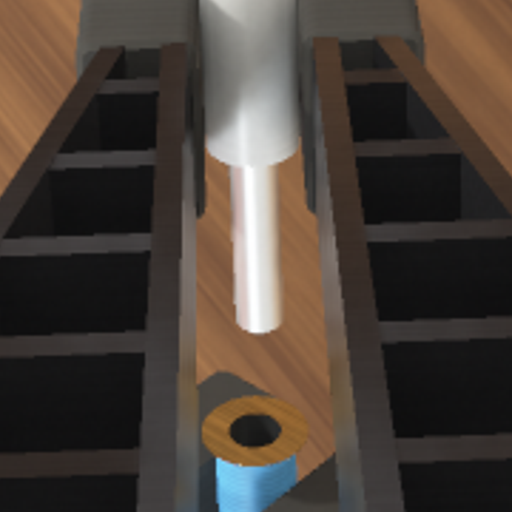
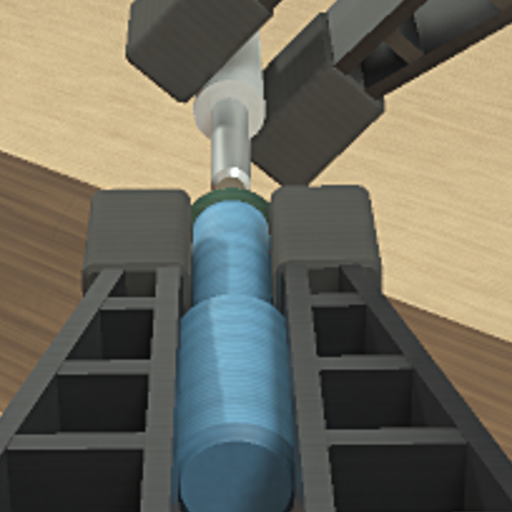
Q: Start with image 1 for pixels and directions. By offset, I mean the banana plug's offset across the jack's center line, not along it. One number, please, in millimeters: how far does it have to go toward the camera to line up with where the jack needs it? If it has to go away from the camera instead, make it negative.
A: +0.7 mm
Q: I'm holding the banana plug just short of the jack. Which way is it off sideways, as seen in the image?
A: Right.
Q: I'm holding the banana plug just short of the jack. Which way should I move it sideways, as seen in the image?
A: Left.
